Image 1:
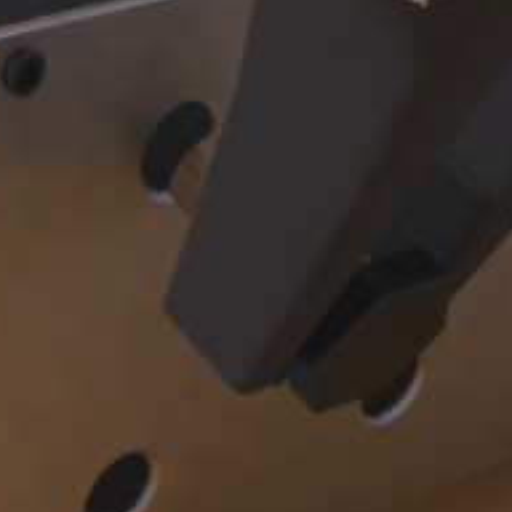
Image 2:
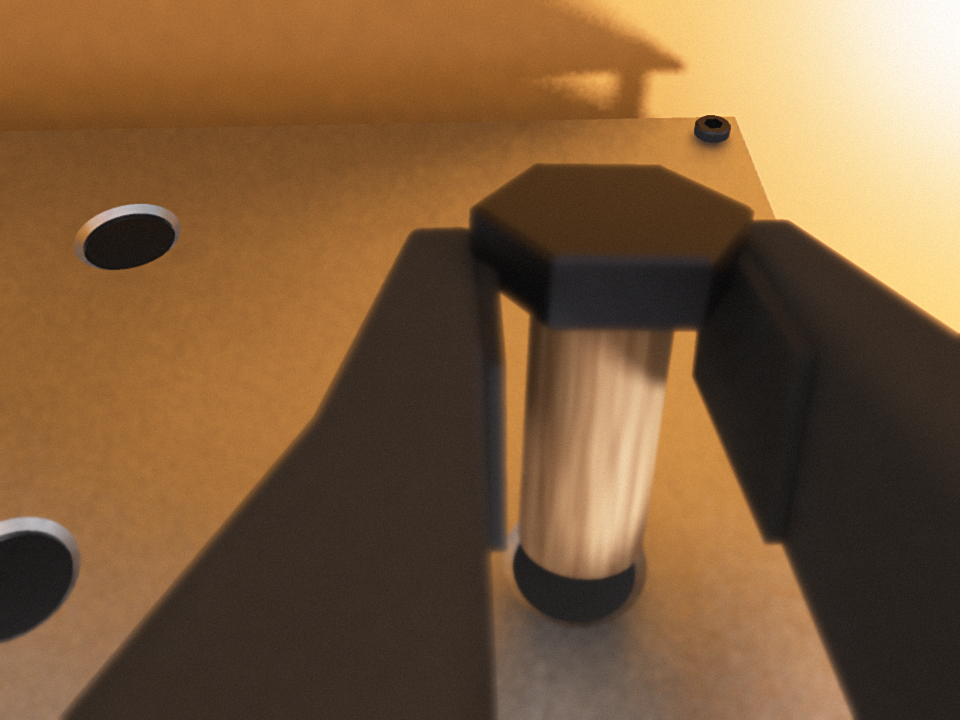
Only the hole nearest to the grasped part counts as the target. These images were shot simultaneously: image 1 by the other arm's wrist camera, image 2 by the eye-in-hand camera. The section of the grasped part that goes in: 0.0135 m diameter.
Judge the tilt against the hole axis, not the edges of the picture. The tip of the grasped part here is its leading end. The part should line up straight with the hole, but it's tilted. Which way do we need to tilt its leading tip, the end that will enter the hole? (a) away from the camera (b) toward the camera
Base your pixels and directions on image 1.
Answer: a
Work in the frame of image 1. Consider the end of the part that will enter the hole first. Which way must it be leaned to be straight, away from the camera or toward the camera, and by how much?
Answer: Away from the camera, 7°
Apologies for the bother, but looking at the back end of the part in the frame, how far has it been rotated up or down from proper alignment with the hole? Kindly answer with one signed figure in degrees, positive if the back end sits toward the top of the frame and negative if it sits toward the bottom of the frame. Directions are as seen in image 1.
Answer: -14°
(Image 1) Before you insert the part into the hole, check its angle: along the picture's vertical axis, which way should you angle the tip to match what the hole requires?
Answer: Down
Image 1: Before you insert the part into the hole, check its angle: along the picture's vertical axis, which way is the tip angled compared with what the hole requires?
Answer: Up
